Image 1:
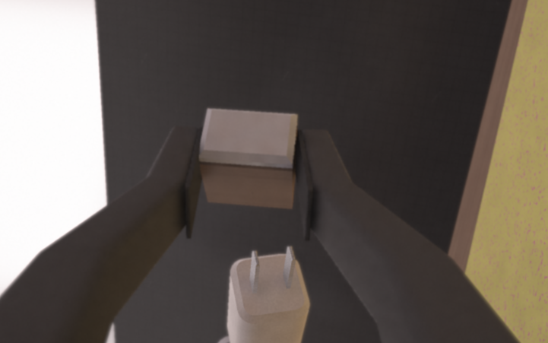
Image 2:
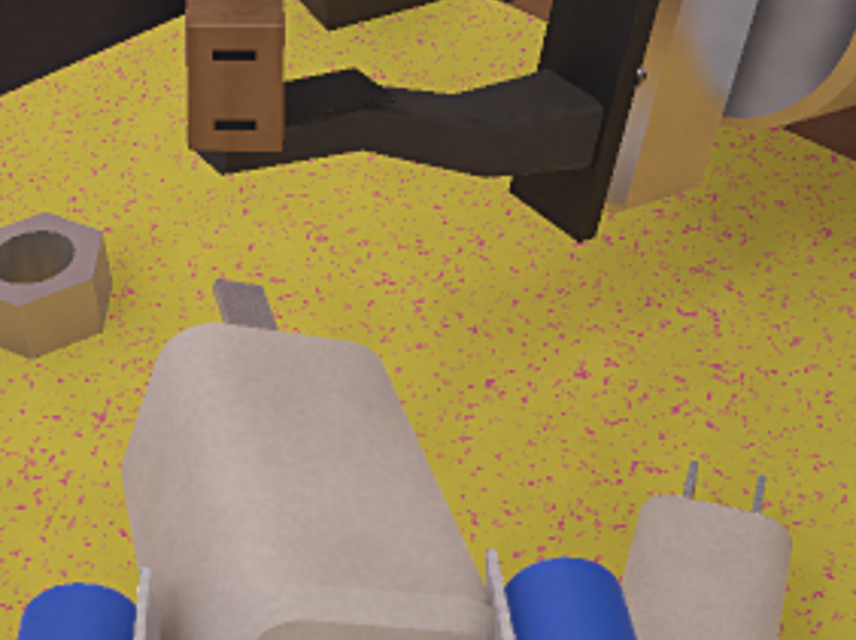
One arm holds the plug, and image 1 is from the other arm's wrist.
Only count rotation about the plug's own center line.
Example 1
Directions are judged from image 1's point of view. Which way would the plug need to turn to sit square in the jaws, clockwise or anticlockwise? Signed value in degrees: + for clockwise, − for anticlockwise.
21
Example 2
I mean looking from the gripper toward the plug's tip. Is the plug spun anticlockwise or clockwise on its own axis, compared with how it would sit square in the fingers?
clockwise
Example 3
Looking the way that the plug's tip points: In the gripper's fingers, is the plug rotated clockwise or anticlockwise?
clockwise
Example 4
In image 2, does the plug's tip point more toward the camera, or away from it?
away
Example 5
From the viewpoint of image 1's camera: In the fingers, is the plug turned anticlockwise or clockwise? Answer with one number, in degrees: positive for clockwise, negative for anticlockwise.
-21
